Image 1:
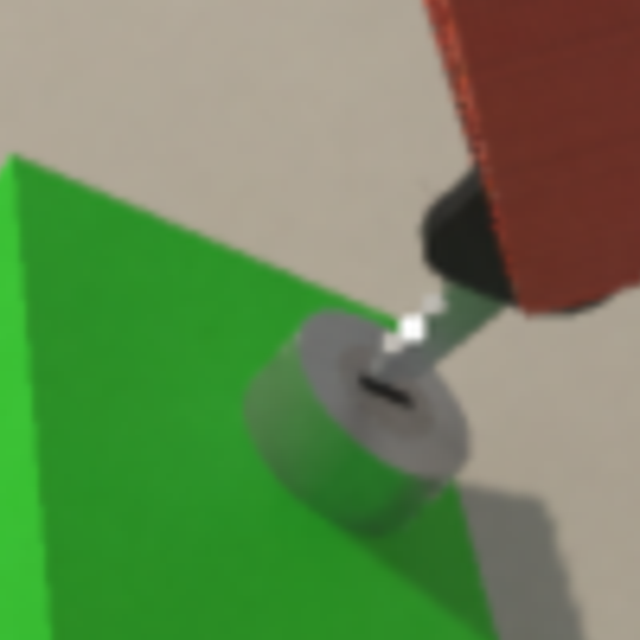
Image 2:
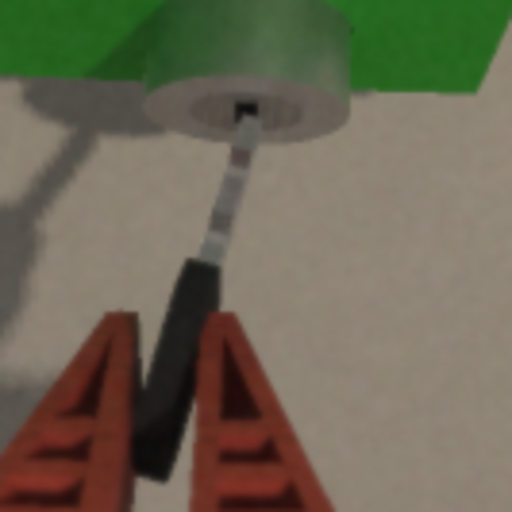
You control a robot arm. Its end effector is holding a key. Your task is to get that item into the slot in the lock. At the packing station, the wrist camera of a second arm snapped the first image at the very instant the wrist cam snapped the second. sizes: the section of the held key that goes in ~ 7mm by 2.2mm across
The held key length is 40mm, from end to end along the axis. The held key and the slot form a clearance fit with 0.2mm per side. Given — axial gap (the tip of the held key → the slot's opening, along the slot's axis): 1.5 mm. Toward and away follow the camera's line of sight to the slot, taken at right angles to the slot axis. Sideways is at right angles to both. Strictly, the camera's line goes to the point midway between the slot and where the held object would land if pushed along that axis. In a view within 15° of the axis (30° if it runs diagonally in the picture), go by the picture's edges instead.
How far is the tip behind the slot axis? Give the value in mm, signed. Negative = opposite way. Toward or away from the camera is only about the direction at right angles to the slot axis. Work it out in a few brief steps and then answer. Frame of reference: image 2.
Image 2: tip at (252, 120), slot at (246, 112)
Image 1: tip at (378, 371), slot at (386, 392)
Let g be the gap along the axis, d the offset away from image 2's camera, and s the offset to the right in image 2
s ≈ 0.8 mm
In image 2 it looks 0.8 mm out along the axis: 0.94 g + 0.33 d = 0.8
In image 1 it looks -2.1 mm across the axis (right is positive): 0.8 d - 0.6 s = -2.1
Solving: g = 1.6 mm, d = -2.0 mm
Answer: -2.0

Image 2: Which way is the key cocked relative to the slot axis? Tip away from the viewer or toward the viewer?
away

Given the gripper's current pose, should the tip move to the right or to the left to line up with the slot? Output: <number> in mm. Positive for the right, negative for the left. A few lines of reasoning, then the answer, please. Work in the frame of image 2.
Tip at (252, 120), slot at (246, 112)
Gap along the axis ≈ 1.5 mm
Pushed straight in, it lands at (253, 106)
Its miss has a component of 6.9 px to the right
Scale that way ≈ 9.02 px/mm
Offset = 6.9 / 9.02 = 0.8 mm
Answer: -0.8

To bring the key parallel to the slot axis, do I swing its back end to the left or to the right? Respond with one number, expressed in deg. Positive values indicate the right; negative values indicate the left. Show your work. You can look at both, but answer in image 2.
Tip at (252, 120)
30 mm back along its center line: (175, 380)
If it were straight, that would be at (240, 392)
The difference has a component of 65.5 px to the left
At about 9.78 px/mm, that's 65.5 / 9.78 = 6.7 mm
Its back end leans asin(6.7 / 30) = 13° that way, so its tip points to the right
Answer: 13
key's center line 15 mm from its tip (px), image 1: (463, 301)
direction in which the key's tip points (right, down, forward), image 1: [-0.56, 0.49, 0.66]
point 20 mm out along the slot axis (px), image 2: (237, 288)
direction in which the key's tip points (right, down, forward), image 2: [0.26, -0.84, 0.48]
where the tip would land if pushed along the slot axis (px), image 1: (370, 380)

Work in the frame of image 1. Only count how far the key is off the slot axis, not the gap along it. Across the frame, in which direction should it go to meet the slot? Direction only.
right

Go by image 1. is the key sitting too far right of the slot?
no
